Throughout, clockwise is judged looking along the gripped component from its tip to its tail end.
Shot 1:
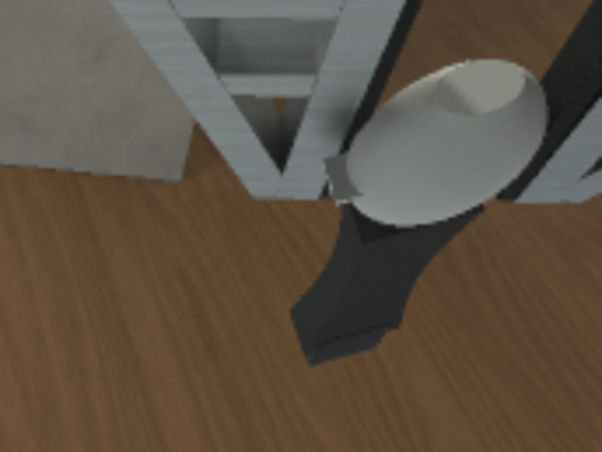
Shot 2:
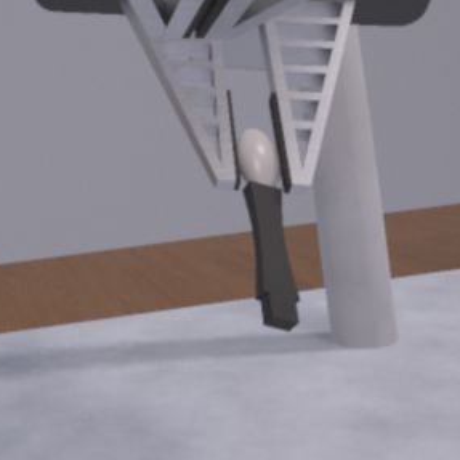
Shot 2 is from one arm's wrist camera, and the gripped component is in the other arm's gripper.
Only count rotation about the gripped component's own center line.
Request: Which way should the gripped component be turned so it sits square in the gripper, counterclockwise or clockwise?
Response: counterclockwise
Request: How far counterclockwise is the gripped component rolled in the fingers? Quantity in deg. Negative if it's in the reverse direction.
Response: -17
